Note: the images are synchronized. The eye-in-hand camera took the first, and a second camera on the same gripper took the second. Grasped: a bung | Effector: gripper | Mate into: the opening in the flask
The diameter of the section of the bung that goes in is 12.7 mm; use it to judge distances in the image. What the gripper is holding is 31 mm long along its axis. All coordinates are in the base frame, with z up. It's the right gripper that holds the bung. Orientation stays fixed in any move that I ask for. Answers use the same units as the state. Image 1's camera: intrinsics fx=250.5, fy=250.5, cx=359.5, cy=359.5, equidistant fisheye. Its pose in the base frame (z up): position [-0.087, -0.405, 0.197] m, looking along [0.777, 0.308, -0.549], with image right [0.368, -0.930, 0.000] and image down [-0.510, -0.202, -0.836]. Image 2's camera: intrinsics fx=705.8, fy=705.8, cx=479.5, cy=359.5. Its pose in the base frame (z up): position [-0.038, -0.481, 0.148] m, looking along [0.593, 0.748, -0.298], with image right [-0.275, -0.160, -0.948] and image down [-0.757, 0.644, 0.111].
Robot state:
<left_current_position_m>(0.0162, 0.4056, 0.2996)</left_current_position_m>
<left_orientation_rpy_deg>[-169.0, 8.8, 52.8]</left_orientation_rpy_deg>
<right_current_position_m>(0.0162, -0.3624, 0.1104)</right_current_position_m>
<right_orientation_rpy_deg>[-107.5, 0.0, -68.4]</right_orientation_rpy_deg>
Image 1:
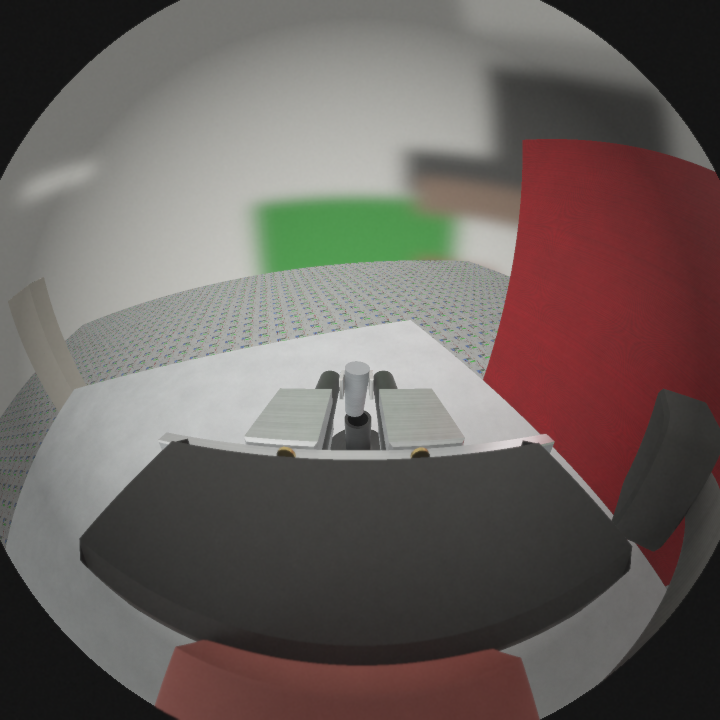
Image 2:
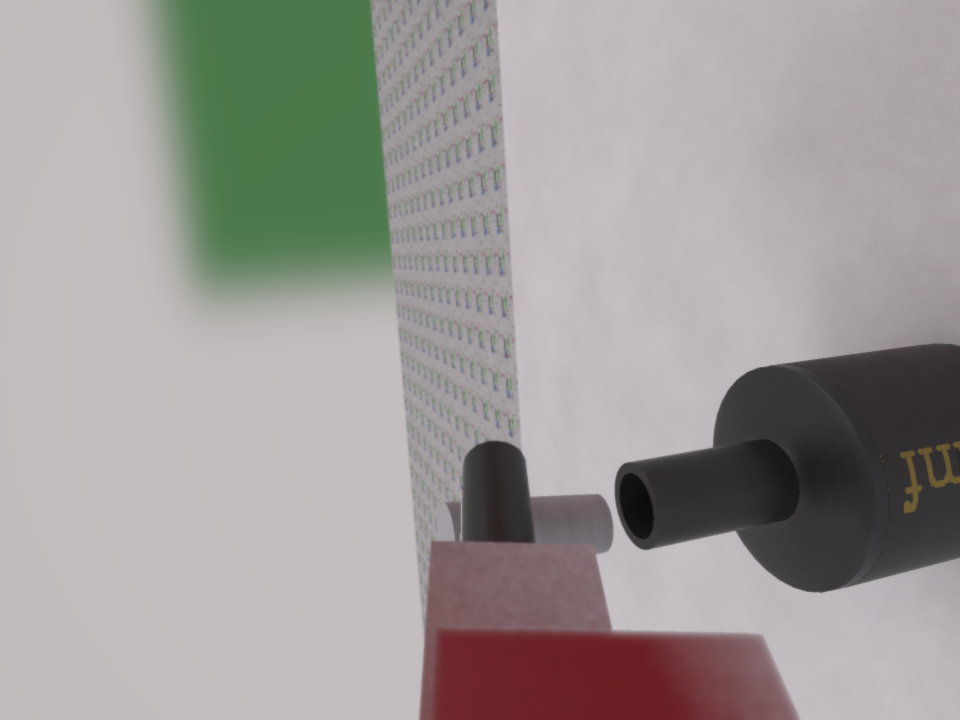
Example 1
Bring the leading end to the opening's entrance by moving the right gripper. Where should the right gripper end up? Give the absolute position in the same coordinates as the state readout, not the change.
(0.0175, -0.3642, 0.1026)
